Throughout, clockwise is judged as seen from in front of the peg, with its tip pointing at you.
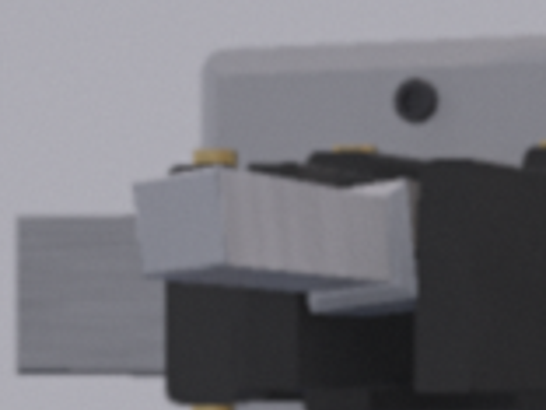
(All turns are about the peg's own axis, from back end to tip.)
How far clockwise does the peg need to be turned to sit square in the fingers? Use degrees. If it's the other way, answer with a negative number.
+7
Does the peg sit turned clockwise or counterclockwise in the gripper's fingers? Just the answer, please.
counterclockwise
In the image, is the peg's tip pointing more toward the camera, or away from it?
toward
